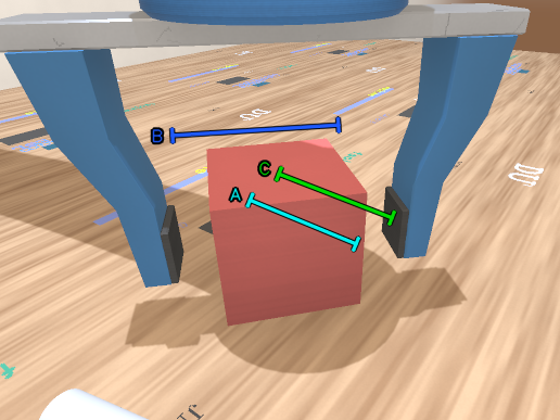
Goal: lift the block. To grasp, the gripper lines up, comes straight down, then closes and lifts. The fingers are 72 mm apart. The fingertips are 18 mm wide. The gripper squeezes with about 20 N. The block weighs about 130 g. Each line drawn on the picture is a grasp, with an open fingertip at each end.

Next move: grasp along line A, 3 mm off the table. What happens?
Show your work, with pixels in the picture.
Open fingertips: [250, 200] and [356, 244]
Way in: clear.
The fingers overlap it by 47 mm from their tips.
They only catch its edge, so the first finger pushes it aside.
Answer: A finger catches its edge, and pushes it aside.
